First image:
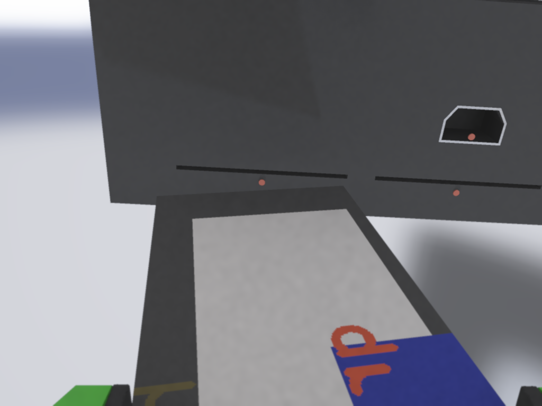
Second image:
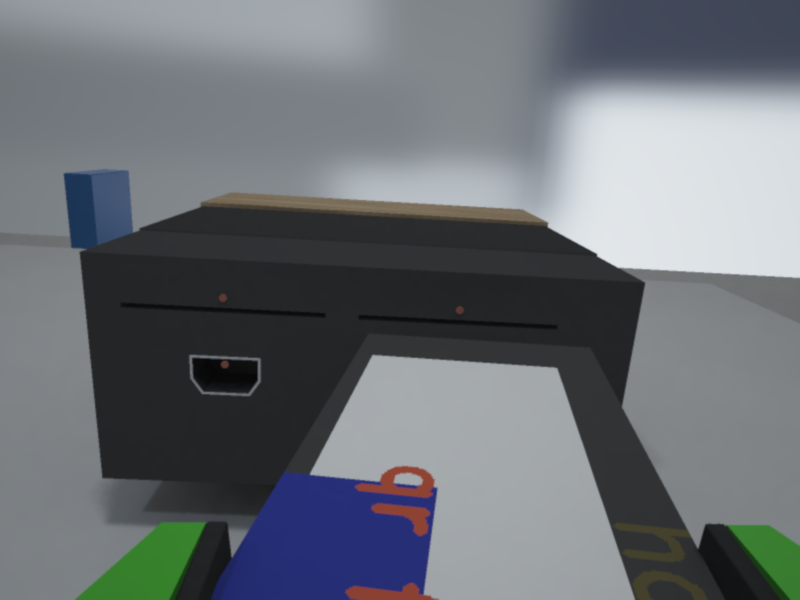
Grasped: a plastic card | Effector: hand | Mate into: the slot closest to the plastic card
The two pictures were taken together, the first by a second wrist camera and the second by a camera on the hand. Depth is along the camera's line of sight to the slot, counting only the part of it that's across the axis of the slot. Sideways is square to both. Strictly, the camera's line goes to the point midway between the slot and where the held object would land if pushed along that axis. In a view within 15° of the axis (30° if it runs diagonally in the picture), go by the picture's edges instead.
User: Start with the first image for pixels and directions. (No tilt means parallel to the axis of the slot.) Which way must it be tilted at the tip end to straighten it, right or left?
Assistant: right
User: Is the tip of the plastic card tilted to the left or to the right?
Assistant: The tip is tilted to the left.
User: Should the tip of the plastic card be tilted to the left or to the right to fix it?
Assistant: The tip should be tilted to the right.
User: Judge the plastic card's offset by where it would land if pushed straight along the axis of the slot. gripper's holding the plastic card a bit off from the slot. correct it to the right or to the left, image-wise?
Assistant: to the right
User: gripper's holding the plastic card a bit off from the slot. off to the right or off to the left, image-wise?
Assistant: to the left
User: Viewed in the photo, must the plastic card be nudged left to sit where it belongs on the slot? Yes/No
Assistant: No
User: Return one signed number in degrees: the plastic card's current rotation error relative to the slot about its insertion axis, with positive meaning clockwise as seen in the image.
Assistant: -2
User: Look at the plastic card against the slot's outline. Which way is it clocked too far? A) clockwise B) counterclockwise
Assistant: B
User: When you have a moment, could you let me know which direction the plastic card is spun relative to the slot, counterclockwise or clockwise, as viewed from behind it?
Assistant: Counterclockwise
